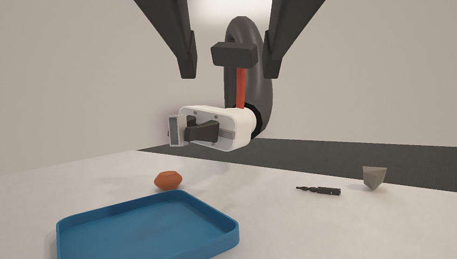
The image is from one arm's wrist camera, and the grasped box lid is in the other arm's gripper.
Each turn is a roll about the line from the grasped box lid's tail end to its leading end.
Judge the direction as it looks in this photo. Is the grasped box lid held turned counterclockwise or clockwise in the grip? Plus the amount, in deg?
Counterclockwise, 12°
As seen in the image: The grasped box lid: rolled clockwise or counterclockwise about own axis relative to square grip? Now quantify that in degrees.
Counterclockwise, 12°
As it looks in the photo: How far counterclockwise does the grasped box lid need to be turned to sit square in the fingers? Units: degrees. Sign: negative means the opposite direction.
-12
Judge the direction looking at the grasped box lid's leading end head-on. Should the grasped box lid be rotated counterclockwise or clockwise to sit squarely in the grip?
Clockwise
